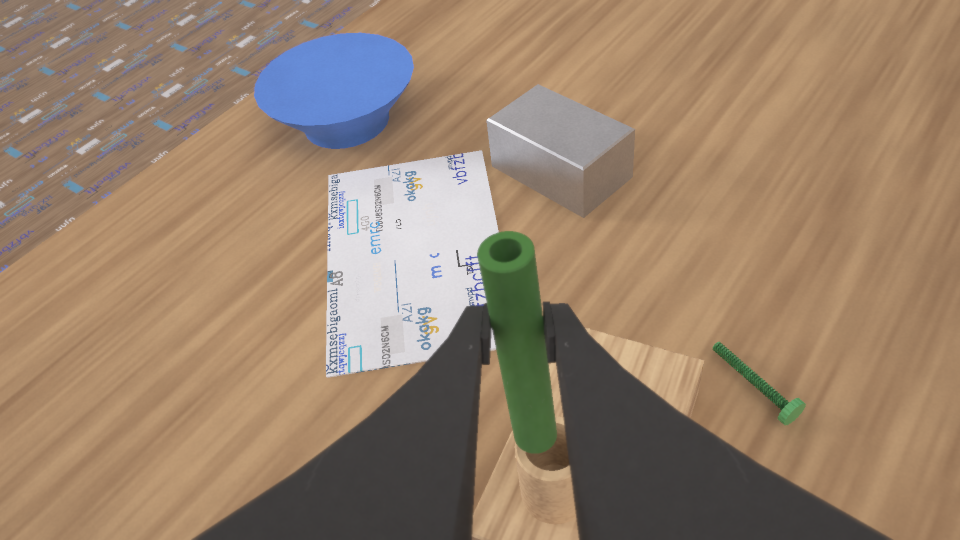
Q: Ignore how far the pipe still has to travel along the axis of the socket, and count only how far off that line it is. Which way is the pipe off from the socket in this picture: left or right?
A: left

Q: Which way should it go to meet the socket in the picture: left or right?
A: Right

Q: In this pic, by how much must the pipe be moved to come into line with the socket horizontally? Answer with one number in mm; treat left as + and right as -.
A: -3 mm

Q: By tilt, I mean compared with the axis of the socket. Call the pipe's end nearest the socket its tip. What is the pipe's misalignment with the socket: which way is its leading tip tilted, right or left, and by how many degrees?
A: Right, 1.8 degrees

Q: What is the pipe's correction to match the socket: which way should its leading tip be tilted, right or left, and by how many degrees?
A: Left, 1.8 degrees
